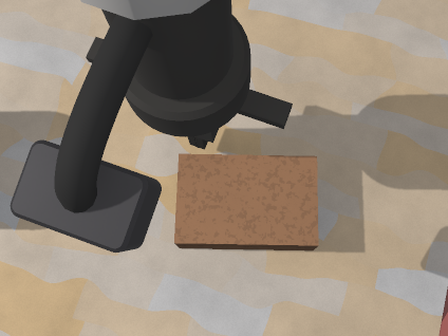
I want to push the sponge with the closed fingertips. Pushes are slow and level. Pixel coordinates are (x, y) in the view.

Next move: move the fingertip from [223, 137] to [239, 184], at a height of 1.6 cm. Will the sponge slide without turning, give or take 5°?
Yes.
